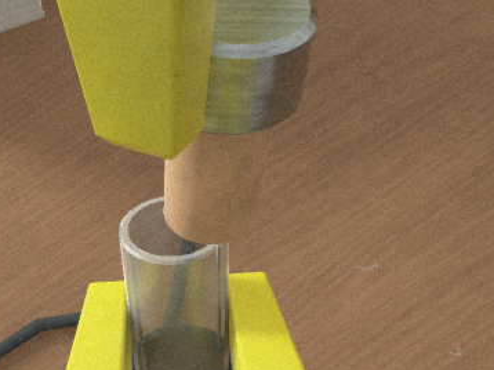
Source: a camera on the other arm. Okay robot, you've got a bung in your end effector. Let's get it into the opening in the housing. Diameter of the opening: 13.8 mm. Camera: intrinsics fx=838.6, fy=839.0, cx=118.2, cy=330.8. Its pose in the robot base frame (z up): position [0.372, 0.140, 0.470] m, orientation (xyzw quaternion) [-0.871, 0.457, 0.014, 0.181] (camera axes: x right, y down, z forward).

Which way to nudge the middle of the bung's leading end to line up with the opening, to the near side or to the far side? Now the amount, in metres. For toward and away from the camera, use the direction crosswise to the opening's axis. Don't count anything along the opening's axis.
far side, 0.0093 m
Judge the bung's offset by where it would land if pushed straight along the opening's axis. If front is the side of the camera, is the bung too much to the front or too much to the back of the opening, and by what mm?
Too much to the front, 9.3 mm.
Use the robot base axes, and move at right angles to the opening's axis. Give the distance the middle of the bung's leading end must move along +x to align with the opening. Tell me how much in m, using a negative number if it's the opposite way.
+0.0034
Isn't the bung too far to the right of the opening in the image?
Yes
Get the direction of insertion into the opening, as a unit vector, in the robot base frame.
[-0.41, -0.21, -0.89]
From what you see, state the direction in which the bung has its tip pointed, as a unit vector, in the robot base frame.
[-0.41, -0.07, -0.91]
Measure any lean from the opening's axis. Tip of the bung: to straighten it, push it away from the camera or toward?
Toward
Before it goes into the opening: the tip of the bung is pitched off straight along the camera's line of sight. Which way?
Away from the lens
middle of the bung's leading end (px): x=207, y=213
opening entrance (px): x=173, y=226
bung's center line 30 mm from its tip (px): x=234, y=4
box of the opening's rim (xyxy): [128, 199, 219, 256]
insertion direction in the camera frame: [0.09, 0.70, 0.70]
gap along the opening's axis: 0.0092 m
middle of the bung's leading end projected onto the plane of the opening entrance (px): x=209, y=265
